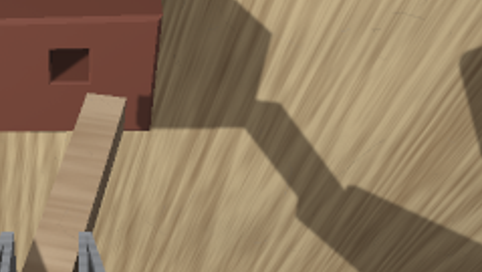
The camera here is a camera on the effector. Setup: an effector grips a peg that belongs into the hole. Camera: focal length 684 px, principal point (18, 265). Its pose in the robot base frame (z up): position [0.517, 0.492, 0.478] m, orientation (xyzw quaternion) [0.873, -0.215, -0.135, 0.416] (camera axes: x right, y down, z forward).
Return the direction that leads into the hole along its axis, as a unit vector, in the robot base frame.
[0.00, 0.00, -1.00]
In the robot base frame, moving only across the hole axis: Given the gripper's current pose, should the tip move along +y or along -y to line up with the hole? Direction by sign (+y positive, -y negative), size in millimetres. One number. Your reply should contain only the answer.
+6
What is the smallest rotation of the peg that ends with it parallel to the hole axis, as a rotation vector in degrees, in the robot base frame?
[6, 12, 0]
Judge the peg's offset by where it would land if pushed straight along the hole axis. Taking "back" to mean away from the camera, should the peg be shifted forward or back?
forward
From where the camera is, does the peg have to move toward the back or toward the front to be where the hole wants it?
front
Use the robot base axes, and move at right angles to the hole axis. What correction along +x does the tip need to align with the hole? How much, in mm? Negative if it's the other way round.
-10
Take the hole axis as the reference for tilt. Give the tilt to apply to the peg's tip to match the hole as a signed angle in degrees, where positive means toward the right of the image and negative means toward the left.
-13°
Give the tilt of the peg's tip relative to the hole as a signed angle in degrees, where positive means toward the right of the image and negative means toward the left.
+13°
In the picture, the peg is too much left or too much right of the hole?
Too much right
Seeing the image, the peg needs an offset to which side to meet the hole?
The left
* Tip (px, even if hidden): (106, 109)
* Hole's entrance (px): (70, 67)
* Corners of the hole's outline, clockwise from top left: (50, 50), (89, 50), (89, 82), (51, 83)
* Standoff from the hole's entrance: 22 mm
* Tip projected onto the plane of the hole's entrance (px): (105, 69)
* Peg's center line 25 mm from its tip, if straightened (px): (108, 162)
